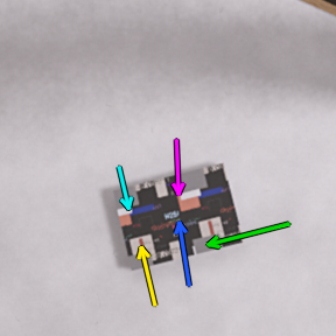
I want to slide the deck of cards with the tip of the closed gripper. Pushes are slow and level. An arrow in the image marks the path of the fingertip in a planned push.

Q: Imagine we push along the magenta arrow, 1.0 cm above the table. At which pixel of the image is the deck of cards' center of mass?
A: (178, 216)

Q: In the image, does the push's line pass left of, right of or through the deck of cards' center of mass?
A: Through it

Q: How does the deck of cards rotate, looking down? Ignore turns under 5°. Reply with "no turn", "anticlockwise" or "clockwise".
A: no turn
